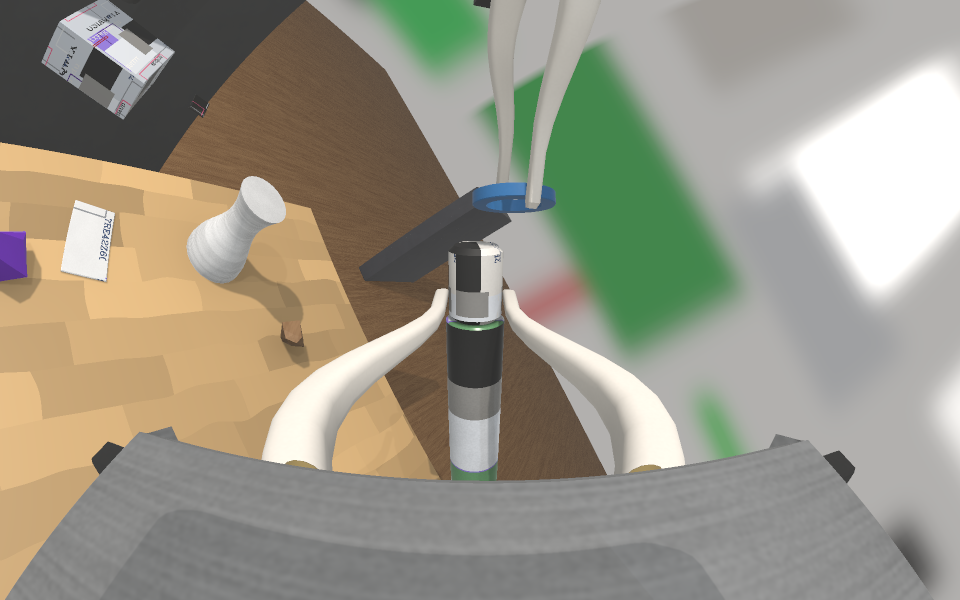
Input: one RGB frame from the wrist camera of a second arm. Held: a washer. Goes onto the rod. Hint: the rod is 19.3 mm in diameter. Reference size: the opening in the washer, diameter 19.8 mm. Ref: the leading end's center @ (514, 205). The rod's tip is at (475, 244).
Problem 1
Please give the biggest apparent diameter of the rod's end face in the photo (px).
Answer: 44
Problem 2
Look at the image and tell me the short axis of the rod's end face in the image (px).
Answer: 8
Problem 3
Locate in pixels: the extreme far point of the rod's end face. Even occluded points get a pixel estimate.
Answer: (477, 241)
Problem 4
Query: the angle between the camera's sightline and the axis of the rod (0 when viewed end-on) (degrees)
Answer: 80
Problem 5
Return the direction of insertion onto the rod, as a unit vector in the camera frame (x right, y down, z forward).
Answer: [-0.01, 0.95, 0.32]
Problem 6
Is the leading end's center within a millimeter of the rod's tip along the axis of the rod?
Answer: No
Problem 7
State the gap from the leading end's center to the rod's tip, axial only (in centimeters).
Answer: 1.4
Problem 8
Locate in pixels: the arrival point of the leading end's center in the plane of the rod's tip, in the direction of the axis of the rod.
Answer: (513, 243)
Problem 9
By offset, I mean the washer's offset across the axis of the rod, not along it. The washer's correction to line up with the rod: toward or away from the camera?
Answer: Toward
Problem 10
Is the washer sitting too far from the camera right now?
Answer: Yes
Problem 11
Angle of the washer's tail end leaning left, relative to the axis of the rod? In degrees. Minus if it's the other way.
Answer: 2
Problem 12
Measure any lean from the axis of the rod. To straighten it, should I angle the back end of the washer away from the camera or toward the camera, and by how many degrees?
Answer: Toward the camera, 17 degrees
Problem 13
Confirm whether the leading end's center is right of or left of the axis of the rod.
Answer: Right
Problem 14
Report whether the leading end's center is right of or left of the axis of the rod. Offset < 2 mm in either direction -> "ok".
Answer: Right
